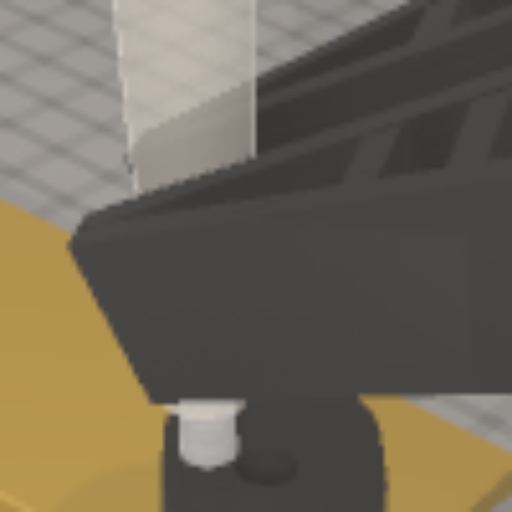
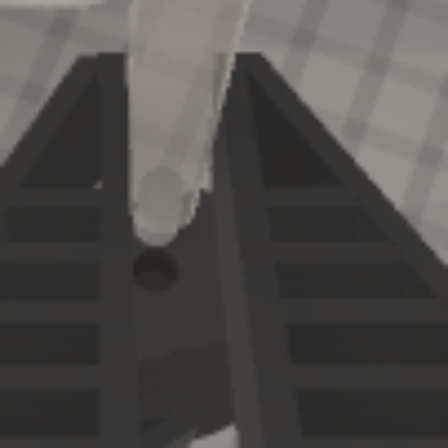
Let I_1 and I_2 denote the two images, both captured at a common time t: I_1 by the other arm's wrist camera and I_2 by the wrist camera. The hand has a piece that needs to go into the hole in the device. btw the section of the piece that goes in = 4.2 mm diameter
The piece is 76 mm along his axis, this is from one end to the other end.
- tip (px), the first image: (208, 452)
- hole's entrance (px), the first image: (266, 467)
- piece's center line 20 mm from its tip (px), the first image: (195, 198)
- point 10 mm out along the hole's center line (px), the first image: (270, 350)
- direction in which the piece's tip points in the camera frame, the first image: [0.06, 0.77, 0.64]
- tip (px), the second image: (155, 228)
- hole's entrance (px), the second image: (155, 270)
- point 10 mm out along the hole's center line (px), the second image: (158, 224)
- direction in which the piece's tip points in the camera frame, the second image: [-0.02, 0.53, 0.85]
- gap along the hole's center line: 0.3 mm
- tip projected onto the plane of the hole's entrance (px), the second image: (155, 229)
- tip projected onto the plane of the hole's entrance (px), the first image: (208, 456)
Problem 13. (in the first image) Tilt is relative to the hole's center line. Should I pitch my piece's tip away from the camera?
Yes.
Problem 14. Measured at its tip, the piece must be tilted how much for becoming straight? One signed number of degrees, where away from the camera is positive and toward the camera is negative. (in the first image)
+3.6°
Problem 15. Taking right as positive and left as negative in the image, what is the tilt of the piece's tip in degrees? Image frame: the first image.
3.1°
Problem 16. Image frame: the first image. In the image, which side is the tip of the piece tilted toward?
Right
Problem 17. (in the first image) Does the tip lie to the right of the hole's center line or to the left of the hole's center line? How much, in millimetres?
4.3 mm left
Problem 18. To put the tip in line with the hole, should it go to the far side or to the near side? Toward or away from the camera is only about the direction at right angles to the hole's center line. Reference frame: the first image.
near side
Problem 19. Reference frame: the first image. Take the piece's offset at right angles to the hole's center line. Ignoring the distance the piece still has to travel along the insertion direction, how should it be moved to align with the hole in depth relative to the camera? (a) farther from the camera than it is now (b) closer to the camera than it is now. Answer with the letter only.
b
